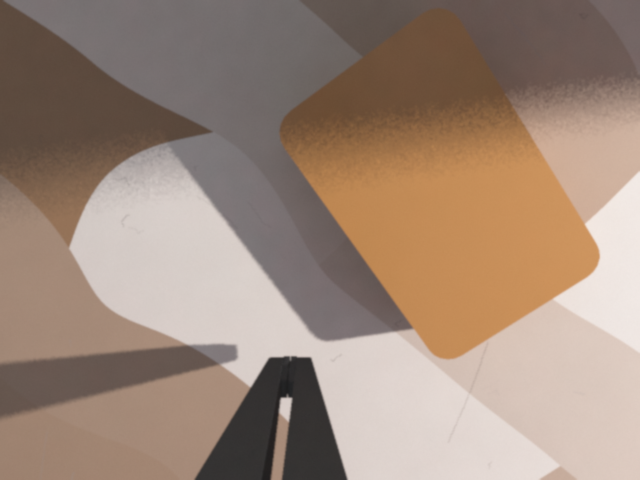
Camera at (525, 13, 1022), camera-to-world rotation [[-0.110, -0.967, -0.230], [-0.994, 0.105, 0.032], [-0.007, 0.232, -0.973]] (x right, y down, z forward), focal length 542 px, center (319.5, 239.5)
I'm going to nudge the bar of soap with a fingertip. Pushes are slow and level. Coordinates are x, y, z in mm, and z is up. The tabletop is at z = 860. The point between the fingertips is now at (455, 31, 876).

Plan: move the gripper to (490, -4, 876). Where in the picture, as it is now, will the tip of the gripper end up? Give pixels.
(399, 234)

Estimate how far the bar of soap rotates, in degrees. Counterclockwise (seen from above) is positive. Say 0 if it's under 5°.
0

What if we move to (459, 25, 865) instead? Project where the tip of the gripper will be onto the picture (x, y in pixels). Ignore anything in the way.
(309, 334)

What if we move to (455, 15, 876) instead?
(342, 358)

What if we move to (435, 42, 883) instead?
(256, 441)

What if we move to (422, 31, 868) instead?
(304, 444)

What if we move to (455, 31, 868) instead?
(292, 351)
